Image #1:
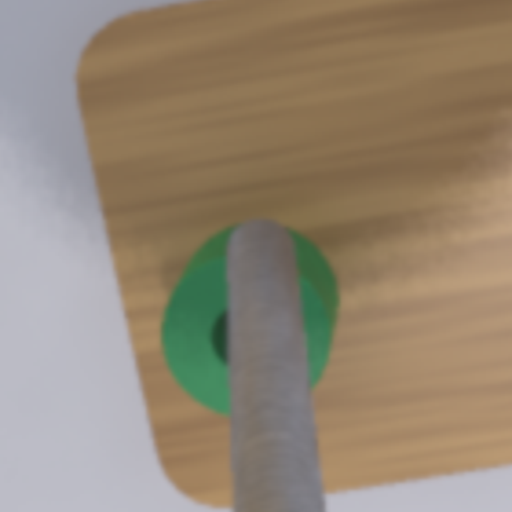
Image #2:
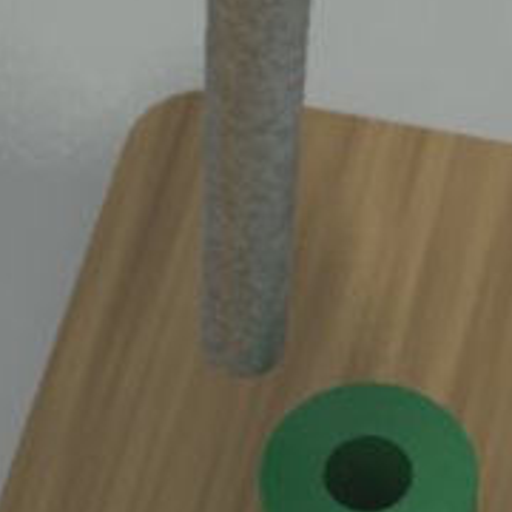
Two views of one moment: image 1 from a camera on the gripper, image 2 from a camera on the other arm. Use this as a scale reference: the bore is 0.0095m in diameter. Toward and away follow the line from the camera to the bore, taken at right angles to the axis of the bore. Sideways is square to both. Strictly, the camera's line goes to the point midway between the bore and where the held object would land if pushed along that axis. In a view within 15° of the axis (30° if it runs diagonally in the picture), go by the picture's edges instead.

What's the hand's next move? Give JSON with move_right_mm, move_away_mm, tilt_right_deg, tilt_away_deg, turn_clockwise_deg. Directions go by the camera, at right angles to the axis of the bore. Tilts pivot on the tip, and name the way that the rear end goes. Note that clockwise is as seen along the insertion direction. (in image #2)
{"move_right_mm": 11.2, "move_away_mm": -10.6, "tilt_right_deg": -7, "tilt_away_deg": -4, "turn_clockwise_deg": 0}
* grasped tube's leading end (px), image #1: [261, 250]
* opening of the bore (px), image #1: [245, 338]
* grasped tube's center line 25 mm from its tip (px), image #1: [265, 321]
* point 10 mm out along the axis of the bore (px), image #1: [236, 361]
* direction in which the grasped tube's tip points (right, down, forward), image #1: [-0.13, -0.36, 0.92]
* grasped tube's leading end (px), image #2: [242, 343]
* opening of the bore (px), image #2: [368, 473]
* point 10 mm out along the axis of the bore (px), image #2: [364, 422]
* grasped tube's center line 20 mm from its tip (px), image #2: [249, 208]
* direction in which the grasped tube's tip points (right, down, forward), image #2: [-0.14, 0.46, 0.87]
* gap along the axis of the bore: 11 mm
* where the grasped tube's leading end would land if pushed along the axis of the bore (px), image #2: [252, 400]
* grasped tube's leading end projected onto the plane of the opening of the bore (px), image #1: [269, 230]
